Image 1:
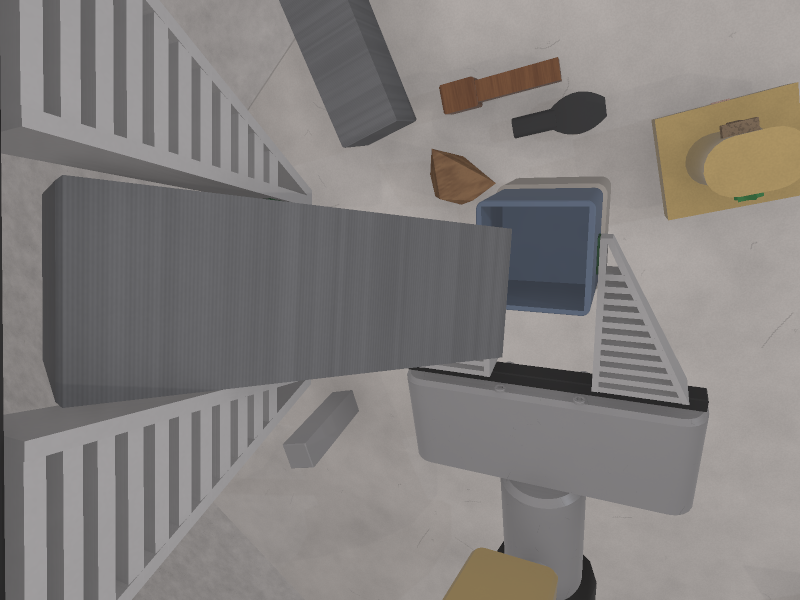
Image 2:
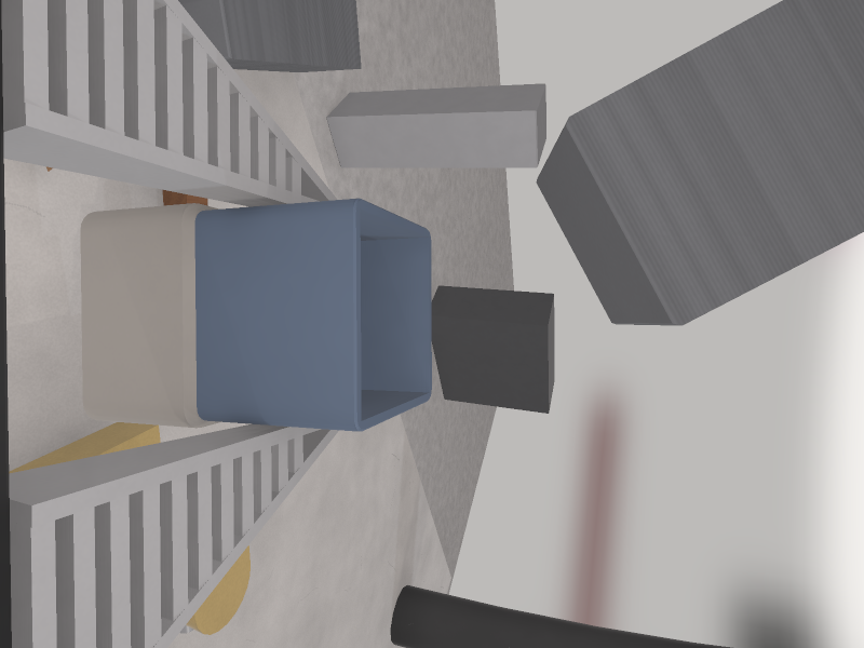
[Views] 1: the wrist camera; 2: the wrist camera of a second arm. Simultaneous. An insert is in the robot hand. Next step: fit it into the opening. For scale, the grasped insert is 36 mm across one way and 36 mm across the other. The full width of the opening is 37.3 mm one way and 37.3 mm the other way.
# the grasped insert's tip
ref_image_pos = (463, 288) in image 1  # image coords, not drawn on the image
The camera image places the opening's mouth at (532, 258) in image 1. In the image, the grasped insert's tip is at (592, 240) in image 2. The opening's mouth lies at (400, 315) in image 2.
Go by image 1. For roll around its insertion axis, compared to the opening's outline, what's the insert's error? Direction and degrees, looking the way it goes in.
Counterclockwise 3°

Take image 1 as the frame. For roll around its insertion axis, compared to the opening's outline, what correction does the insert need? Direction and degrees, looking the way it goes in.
Clockwise 3°

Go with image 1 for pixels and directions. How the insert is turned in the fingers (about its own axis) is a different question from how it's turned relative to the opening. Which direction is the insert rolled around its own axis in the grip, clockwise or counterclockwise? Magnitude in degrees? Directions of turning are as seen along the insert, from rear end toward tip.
clockwise, 5°

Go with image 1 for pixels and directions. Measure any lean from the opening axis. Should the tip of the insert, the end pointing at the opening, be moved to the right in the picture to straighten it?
No

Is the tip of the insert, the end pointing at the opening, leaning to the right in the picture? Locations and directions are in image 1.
Yes

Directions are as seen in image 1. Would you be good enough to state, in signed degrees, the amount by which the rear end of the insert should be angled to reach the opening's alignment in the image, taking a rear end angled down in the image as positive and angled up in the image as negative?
+12°
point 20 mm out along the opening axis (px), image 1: (520, 273)
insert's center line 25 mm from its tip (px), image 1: (399, 287)
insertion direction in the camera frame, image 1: [0.41, -0.32, 0.86]
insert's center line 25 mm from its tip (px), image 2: (715, 175)
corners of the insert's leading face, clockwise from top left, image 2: (565, 126), (672, 323), (611, 322), (536, 182)
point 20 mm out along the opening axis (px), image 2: (495, 314)
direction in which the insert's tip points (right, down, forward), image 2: [-0.88, 0.47, 0.05]
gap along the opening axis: 38.3 mm
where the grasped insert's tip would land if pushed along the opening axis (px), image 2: (399, 249)
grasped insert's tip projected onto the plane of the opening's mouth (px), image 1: (494, 257)

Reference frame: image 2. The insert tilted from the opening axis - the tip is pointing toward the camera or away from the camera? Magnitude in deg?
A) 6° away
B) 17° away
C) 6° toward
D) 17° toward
D

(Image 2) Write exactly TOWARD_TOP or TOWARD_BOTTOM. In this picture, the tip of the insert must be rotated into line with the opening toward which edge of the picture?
TOWARD_TOP

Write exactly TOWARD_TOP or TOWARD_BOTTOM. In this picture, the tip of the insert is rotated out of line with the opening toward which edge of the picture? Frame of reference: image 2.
TOWARD_BOTTOM
